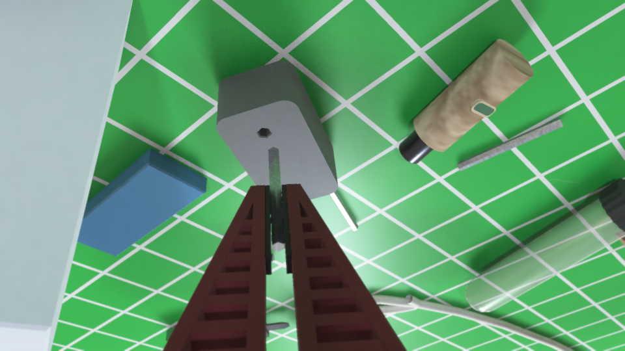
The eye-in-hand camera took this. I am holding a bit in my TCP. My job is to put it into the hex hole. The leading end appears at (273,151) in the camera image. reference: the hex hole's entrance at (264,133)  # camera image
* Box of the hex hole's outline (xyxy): [258, 128, 270, 137]
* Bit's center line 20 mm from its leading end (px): (275,192)
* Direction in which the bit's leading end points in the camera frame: [-0.09, -0.59, 0.80]
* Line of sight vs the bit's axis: 34°
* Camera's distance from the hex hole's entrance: 16.7 cm
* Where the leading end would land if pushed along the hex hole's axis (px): (272,129)
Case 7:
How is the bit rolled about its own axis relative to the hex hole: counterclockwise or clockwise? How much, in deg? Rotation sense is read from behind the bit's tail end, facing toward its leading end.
Hard to tell from this view: probably between 32° clockwise and 2° clockwise. A closer look or another angle would help.
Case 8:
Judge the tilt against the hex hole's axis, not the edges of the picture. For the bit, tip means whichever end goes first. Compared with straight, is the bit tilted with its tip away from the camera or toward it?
It's tilted with its tip away from the camera.
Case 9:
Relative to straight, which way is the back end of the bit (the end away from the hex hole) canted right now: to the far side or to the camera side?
Camera side
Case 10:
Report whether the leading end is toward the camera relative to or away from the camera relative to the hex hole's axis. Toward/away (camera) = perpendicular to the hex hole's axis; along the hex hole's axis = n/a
Toward
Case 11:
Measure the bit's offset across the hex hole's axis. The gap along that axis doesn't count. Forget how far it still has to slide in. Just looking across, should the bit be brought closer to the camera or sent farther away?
farther away
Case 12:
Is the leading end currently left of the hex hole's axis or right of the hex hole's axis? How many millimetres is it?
Right, 2.7 mm
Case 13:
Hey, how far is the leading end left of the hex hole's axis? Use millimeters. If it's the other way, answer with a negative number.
-2.7
